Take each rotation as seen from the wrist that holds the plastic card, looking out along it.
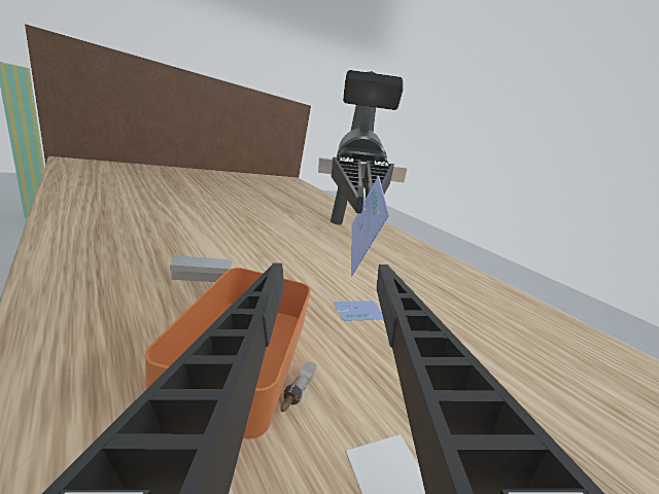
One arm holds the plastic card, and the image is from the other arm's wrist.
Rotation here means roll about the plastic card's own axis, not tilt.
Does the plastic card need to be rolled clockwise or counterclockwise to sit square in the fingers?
Clockwise
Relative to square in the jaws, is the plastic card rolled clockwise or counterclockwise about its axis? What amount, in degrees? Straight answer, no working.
18.8° counterclockwise
